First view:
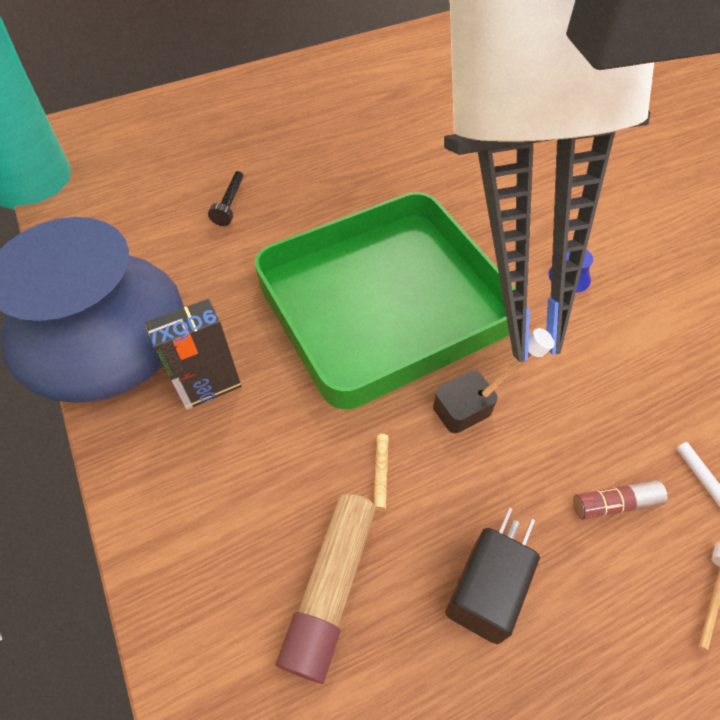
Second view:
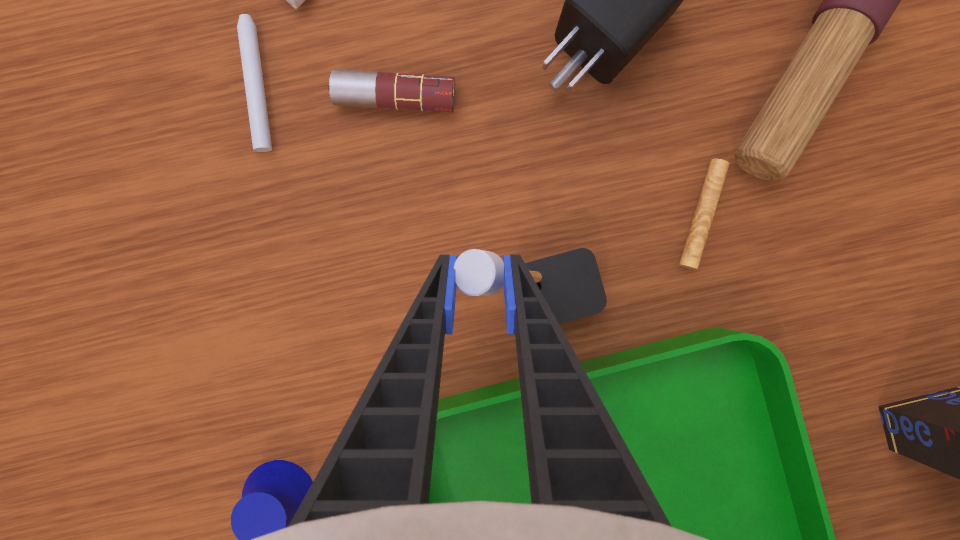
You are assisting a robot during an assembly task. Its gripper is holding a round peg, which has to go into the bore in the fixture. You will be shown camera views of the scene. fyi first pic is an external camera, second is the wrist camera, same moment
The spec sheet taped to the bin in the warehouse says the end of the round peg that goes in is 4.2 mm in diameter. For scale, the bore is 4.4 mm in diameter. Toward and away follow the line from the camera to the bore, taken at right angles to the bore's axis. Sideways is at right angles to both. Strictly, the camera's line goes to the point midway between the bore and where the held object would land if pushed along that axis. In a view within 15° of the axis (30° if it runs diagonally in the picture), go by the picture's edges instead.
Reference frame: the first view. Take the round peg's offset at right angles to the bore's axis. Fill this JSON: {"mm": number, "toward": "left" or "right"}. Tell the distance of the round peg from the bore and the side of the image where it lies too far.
{"mm": 2, "toward": "right"}
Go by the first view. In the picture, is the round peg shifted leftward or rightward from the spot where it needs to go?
It's shifted rightward.
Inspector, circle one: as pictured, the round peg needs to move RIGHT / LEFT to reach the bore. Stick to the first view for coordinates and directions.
Left
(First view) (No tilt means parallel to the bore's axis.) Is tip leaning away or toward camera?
toward
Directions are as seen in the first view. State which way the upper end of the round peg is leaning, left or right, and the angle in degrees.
Right, 19.8 degrees
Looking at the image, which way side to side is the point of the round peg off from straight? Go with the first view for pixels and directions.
Left
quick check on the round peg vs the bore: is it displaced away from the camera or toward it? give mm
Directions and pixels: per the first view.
toward the camera, 3 mm
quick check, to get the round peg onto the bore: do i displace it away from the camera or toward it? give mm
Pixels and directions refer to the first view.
away from the camera, 3 mm
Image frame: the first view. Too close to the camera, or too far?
Too close.
